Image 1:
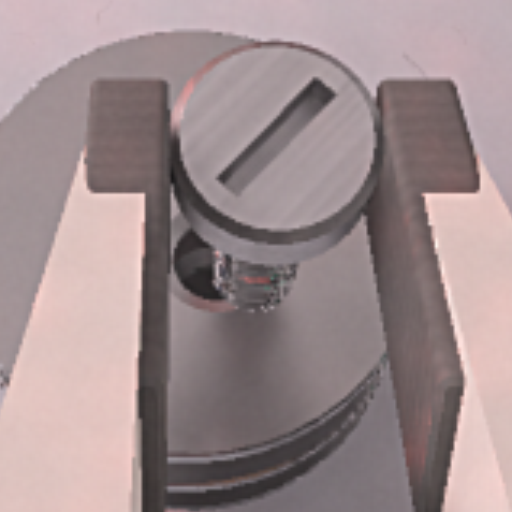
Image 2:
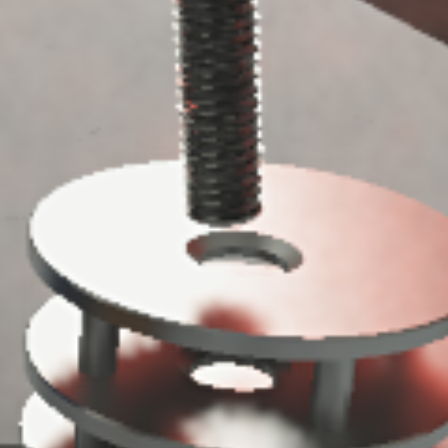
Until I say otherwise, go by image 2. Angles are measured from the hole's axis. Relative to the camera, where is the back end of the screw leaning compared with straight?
Toward the camera
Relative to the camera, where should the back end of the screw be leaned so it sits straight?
Away from the camera
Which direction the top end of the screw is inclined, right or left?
It is inclined to the left.
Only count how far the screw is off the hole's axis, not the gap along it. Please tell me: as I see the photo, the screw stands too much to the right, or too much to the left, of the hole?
Too much to the left
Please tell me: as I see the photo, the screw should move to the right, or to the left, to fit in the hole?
To the right
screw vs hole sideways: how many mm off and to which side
3.0 mm, left
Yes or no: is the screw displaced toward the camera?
Yes
